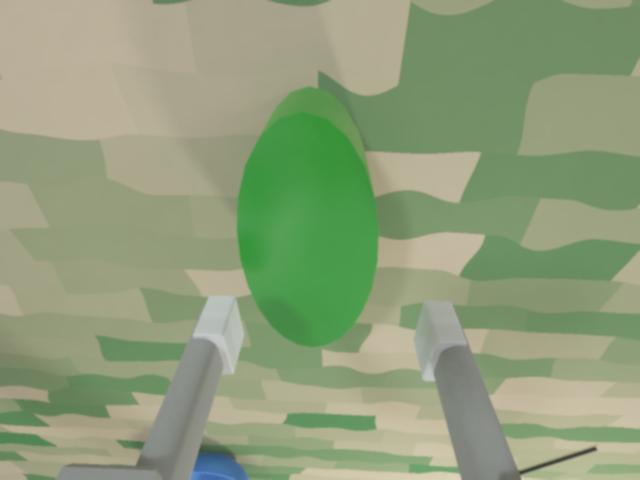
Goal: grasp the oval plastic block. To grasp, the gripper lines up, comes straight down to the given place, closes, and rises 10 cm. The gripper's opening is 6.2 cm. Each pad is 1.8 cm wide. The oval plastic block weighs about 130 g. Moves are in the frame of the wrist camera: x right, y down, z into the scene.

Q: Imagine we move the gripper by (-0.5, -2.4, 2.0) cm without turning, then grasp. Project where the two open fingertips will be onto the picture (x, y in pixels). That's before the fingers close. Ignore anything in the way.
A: (239, 247) and (389, 250)

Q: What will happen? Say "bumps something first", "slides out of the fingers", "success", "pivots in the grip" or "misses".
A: success
